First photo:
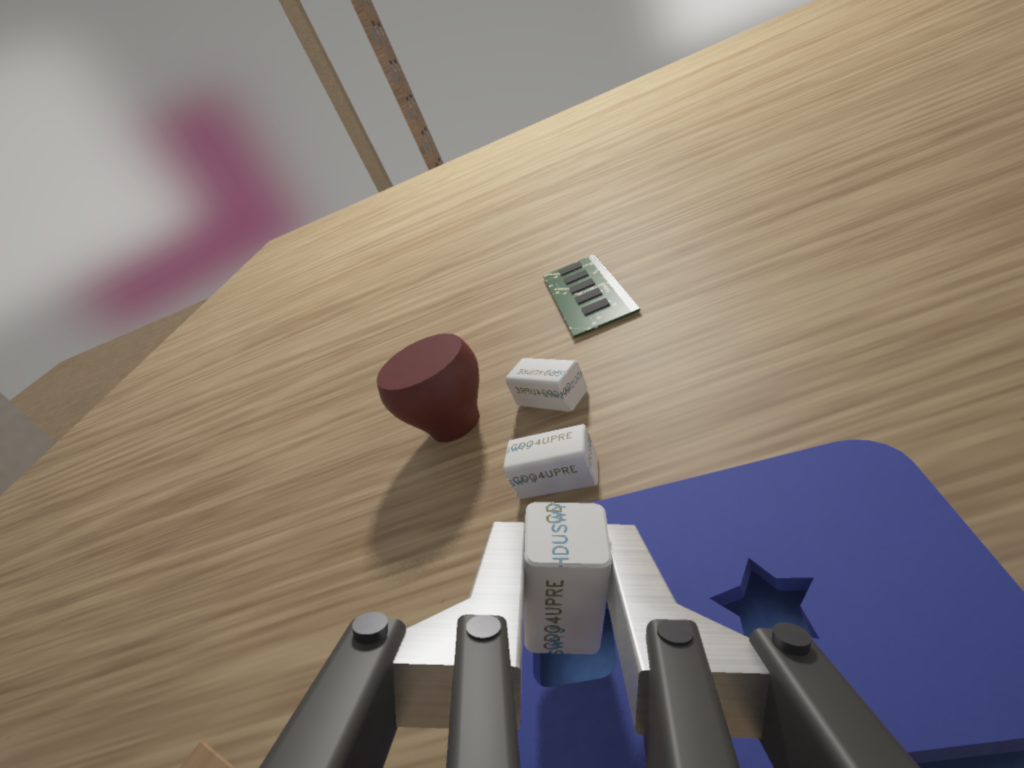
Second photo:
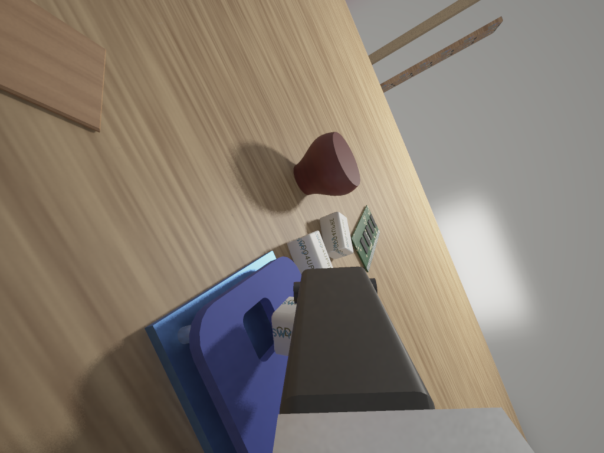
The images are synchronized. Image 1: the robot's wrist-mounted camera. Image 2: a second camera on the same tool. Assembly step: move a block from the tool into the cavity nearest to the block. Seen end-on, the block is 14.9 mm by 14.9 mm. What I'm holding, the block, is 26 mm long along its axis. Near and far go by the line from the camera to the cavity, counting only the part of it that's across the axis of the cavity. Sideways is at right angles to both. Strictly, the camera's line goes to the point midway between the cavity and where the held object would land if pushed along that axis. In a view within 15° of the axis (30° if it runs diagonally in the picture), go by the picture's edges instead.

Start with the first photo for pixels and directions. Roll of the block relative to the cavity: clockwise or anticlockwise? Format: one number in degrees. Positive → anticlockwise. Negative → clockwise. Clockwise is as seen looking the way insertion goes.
0

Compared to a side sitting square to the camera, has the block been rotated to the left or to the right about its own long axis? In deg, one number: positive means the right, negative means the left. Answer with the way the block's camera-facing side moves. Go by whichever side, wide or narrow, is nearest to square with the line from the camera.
5

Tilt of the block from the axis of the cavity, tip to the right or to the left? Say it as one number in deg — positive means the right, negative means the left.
-20

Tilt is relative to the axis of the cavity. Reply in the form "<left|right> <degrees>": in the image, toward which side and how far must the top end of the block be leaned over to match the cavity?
left 20
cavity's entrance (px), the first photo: (572,639)
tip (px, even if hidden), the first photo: (561,620)
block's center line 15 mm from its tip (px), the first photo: (564,572)
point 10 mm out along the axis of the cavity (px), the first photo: (557,613)
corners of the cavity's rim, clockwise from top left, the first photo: (533,610), (608,594), (618,675), (532,689)
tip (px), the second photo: (282,324)
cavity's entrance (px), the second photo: (264,328)
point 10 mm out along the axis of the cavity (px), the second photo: (288,322)
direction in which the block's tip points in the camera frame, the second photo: [-0.93, -0.02, 0.37]
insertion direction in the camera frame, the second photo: [-0.83, 0.33, 0.45]
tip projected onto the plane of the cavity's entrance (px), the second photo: (265,328)
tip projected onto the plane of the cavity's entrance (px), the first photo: (572,639)
